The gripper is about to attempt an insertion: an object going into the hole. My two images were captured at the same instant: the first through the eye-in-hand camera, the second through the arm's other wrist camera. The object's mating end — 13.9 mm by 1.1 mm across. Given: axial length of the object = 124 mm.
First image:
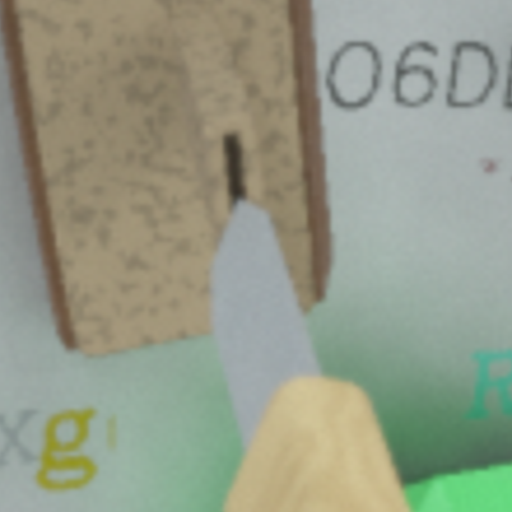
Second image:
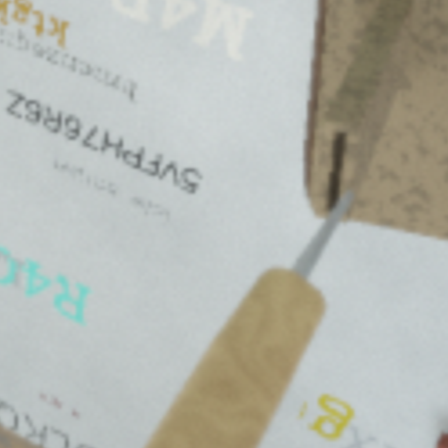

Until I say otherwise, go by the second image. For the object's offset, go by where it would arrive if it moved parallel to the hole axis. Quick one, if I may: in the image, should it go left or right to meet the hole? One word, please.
left
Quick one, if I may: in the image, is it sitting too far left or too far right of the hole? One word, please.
right
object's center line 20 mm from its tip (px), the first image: x=256, y=328
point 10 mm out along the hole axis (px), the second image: x=322, y=203
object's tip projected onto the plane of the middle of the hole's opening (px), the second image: x=349, y=175
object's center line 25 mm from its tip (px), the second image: x=297, y=275
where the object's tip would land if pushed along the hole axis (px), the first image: x=218, y=197
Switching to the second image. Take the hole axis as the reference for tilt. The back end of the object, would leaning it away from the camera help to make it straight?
Yes
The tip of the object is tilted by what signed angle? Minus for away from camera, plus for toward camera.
-8°
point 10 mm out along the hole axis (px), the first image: x=247, y=223
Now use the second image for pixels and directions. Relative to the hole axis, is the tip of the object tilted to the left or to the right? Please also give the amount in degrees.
3 degrees right
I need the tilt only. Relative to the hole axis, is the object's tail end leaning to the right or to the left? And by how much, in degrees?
3 degrees left
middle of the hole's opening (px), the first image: x=237, y=193
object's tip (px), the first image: x=228, y=231
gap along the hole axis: 11.2 mm
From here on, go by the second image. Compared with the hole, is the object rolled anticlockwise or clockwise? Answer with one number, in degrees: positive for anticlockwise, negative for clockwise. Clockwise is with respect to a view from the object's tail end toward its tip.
-26
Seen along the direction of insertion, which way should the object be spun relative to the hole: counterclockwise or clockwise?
It should be spun counterclockwise.
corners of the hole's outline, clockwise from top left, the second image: x=333, y=131, x=346, y=134, x=337, y=212, x=325, y=210
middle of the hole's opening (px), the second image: x=335, y=173
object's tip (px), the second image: x=335, y=210
